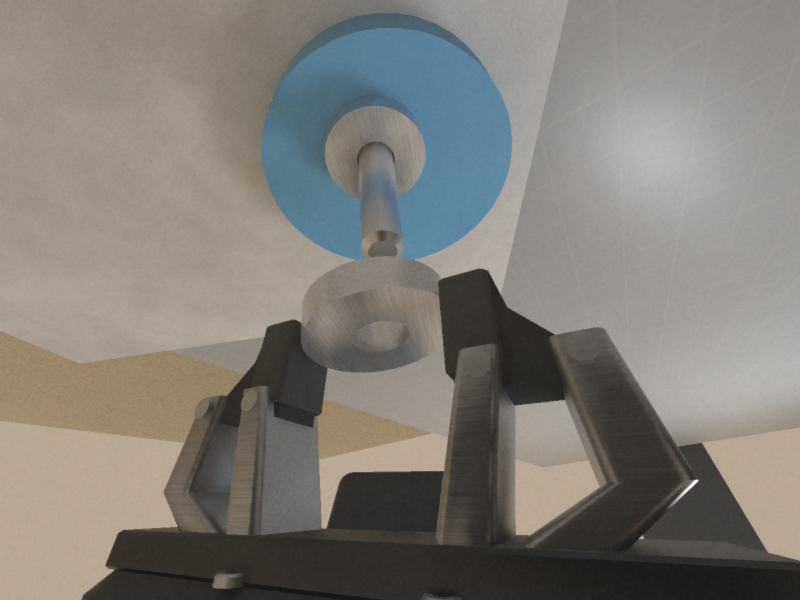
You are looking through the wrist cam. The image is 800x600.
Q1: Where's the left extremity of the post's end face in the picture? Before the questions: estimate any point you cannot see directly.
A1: (368, 252)

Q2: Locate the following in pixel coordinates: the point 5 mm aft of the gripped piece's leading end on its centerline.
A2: (379, 323)

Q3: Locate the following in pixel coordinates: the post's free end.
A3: (382, 251)

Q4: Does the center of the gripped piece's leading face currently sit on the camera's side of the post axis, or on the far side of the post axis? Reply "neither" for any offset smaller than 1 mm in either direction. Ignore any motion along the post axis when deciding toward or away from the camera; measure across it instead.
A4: far side

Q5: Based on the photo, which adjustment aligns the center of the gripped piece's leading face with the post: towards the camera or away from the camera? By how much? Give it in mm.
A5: towards, 3 mm

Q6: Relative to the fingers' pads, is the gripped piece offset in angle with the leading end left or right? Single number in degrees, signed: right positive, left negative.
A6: -11

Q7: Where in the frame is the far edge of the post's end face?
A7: (383, 261)

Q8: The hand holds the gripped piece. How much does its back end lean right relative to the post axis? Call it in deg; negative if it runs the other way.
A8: 5

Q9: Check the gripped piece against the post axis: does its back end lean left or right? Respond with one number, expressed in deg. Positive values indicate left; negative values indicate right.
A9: -5

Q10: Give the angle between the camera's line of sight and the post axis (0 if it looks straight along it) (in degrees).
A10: 46°

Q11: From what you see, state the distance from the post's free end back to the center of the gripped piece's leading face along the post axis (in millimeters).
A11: 17 mm

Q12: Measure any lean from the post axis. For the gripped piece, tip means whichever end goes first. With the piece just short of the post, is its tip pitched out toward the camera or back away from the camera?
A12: Back away from the camera

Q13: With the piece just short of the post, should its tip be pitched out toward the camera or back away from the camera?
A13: Out toward the camera

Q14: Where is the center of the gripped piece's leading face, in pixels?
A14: (376, 307)

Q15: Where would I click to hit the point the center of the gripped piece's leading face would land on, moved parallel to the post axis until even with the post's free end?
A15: (373, 259)
